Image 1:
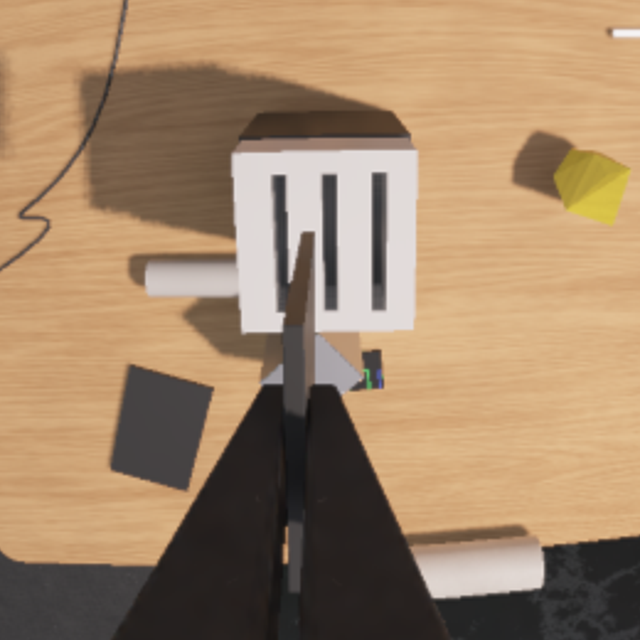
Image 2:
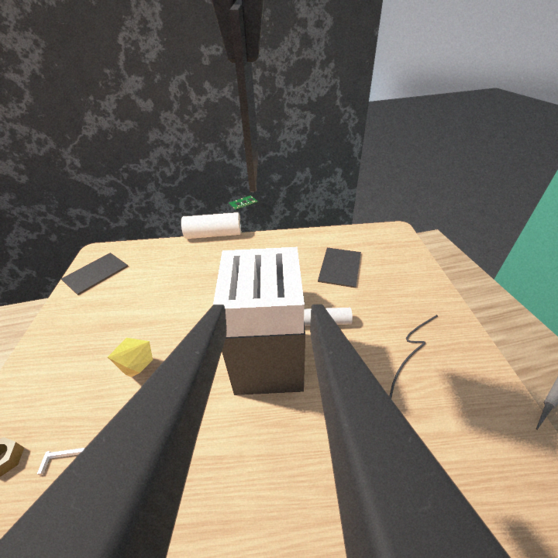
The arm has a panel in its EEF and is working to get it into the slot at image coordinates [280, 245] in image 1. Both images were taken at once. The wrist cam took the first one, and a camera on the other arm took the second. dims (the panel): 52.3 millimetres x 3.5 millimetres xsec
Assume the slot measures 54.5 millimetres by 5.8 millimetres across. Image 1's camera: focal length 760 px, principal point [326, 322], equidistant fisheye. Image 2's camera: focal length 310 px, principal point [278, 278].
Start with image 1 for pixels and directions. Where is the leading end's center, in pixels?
[308, 328]

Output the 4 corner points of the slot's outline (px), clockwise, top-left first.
[270, 174], [286, 174], [290, 312], [276, 312]

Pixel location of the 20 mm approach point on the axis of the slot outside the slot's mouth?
[277, 261]

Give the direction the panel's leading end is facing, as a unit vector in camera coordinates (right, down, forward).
[0.01, -0.30, 0.95]

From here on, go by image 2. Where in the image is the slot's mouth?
[279, 273]

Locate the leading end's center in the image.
[254, 169]

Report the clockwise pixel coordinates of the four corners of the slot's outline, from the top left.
[275, 253], [282, 253], [284, 297], [277, 297]

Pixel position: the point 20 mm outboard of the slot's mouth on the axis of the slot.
[278, 254]

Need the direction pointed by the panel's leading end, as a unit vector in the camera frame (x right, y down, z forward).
[0.03, 0.69, 0.73]

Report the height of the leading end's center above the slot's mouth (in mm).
89 mm

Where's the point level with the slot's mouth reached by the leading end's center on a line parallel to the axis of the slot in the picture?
[264, 276]

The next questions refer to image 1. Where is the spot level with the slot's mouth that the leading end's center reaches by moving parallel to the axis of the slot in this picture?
[313, 237]

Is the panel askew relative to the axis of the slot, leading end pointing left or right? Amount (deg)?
right, 1 degree

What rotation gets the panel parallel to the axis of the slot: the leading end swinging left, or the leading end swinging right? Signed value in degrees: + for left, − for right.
1

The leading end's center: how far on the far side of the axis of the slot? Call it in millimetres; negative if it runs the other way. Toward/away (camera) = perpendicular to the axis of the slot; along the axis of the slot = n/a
-5

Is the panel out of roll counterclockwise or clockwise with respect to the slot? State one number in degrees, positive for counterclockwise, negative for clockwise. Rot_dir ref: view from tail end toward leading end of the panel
-1

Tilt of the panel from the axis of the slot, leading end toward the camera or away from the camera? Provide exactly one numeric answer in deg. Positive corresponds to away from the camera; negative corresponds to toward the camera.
4

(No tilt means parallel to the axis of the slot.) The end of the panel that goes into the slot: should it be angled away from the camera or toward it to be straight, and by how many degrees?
Toward the camera, 4°

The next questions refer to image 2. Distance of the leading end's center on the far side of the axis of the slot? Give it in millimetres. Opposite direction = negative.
-2

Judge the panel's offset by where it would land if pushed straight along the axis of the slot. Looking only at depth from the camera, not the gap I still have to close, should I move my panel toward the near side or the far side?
Toward the far side.
